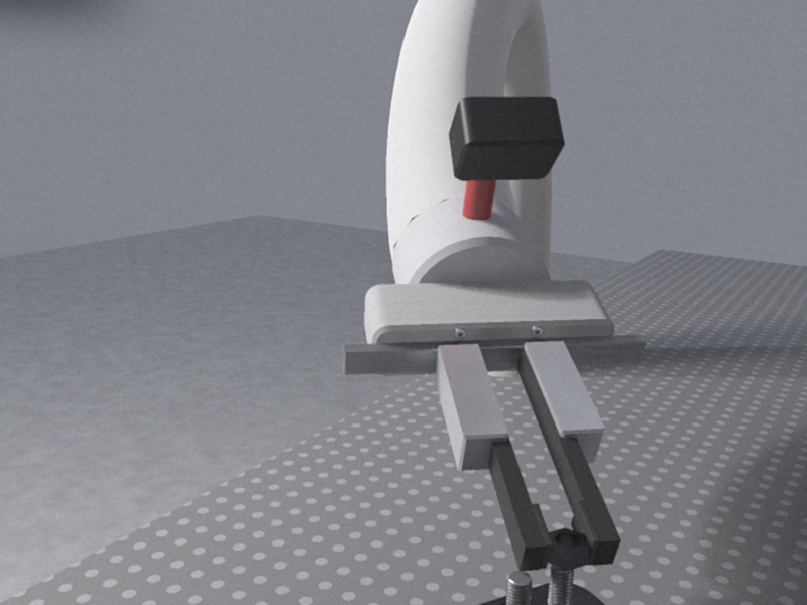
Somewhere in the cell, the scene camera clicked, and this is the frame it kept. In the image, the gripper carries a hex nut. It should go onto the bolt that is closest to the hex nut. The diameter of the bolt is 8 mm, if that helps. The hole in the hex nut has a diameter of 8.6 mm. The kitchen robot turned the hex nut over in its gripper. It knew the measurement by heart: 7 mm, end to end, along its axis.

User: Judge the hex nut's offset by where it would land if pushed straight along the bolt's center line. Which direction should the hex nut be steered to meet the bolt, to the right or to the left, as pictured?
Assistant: It should be steered to the left.
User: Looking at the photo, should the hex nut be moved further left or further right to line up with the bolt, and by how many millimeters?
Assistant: Further left, 1.1 mm
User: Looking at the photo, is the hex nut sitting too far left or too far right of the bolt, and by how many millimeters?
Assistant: Too far right, 1.1 mm
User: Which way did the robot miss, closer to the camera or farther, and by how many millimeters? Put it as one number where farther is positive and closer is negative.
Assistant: -2.7 mm
